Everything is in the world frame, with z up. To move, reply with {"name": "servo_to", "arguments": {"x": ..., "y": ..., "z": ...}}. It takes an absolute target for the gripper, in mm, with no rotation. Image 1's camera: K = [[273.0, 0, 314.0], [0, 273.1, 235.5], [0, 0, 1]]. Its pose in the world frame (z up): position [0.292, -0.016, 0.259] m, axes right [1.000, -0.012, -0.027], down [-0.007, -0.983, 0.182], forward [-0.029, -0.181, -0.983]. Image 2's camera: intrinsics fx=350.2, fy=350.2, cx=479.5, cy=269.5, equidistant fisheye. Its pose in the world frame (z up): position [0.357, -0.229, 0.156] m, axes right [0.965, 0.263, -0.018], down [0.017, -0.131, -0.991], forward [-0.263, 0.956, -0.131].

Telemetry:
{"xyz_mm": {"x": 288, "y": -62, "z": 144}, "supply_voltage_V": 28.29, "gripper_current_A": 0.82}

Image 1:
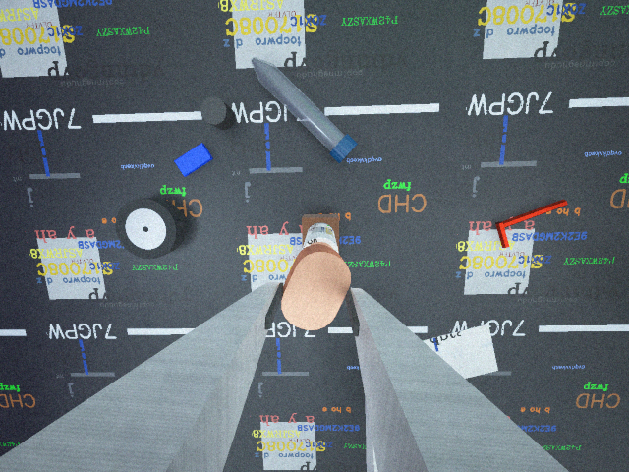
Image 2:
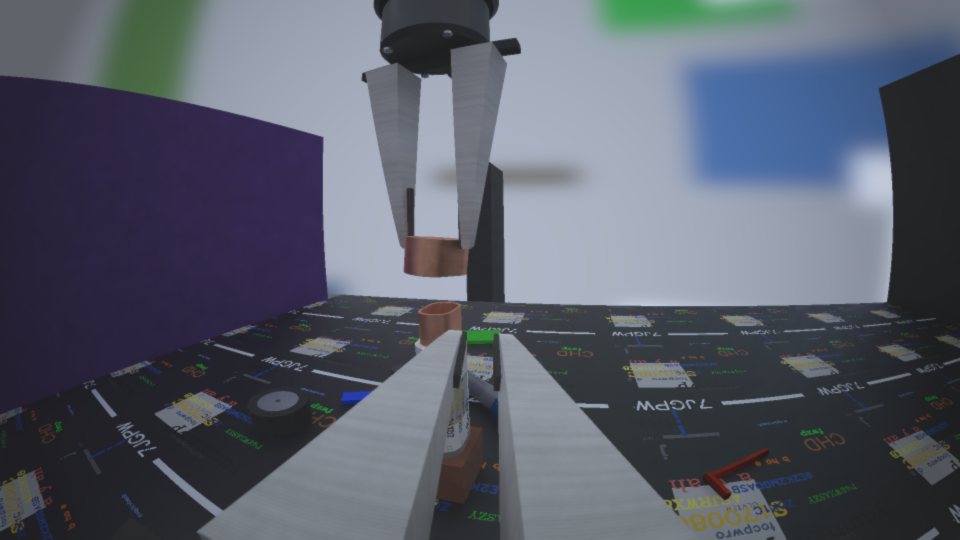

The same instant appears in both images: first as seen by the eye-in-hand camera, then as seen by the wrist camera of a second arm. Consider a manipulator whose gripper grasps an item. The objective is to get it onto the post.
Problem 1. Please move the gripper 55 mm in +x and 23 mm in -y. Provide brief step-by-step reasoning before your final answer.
Now at {"x": 288, "y": -62, "z": 144}
Move by {"x": 55, "y": -23, "z": 0}
x: 288 + 55 = 343
y: -62 - 23 = -85
z: 144 + 0 = 144
So: {"name": "servo_to", "arguments": {"x": 343, "y": -85, "z": 144}}

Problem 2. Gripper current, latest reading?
0.82 A
